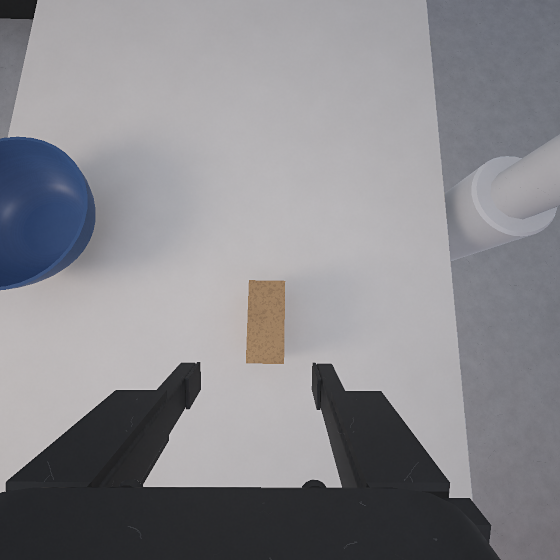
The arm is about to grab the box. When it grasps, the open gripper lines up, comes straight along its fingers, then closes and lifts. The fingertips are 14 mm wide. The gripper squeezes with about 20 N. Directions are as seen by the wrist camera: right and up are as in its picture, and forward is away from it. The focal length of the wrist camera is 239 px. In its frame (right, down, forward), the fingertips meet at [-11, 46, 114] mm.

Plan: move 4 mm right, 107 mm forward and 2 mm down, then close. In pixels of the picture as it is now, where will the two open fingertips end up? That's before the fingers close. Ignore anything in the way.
[243, 330] and [300, 331]

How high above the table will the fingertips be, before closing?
22 mm

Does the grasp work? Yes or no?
Yes

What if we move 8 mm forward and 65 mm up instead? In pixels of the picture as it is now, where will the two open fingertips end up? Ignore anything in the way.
[206, 241] and [309, 242]

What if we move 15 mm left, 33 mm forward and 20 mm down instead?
[194, 385] and [280, 386]

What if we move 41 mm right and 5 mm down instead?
[286, 385] and [397, 386]

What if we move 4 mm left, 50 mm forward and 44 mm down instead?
[219, 410] and [296, 410]

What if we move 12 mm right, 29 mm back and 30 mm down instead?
[207, 490] and [355, 490]

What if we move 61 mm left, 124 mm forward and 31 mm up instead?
[181, 294] and [234, 295]

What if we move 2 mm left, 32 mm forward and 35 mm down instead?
[214, 412] and [300, 412]
